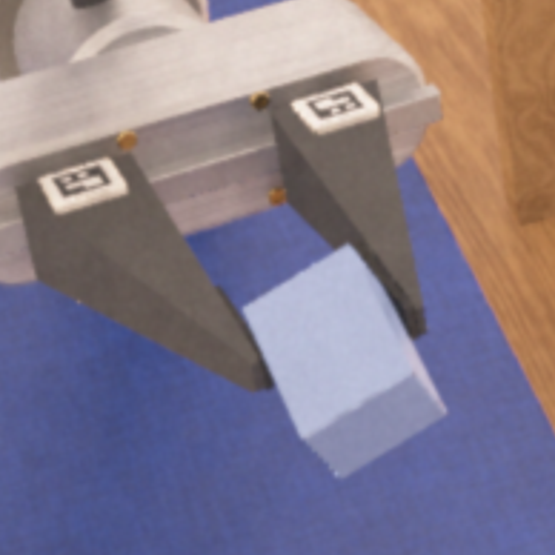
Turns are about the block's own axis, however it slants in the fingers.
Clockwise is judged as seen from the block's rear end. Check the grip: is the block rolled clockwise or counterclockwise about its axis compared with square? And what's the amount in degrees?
23.2° clockwise
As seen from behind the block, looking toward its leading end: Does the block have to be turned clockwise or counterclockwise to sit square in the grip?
counterclockwise
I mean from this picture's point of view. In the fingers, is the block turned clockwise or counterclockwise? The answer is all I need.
counterclockwise
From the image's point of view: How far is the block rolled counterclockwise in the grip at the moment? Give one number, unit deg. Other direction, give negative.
+23.2
